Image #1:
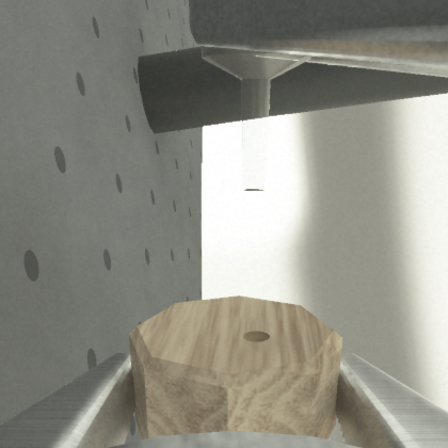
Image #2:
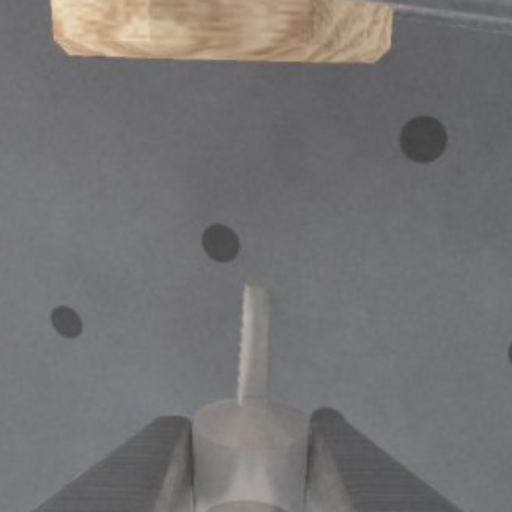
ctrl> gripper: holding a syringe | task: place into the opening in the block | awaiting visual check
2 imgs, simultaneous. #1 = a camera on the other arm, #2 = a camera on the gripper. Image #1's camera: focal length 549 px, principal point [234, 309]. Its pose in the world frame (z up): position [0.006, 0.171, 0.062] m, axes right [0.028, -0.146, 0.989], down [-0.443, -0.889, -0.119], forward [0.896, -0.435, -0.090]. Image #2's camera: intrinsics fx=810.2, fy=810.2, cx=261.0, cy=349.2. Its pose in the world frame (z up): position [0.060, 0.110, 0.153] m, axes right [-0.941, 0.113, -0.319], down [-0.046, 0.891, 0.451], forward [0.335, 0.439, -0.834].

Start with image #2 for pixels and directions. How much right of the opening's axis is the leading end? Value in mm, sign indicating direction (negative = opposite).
3

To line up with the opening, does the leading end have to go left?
yes

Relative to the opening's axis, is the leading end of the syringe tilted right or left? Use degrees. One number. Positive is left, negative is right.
-1

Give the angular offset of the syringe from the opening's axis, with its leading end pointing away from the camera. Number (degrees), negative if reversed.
0

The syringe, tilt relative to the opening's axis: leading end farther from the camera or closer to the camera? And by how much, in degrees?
0°

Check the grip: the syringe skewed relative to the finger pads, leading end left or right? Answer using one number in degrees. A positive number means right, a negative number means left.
1
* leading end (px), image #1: [253, 190]
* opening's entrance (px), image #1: [256, 336]
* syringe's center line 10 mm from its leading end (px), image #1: [255, 127]
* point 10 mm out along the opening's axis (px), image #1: [257, 286]
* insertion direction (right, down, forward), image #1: [0.00, 0.93, 0.36]
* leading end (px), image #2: [258, 283]
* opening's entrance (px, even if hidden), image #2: [239, 59]
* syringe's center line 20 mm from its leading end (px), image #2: [252, 421]
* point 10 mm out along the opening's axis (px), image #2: [238, 144]
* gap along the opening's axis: 28 mm
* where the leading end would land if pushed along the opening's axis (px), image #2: [263, 59]
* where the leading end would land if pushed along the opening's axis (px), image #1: [252, 342]

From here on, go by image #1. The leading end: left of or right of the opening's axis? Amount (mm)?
1 mm left
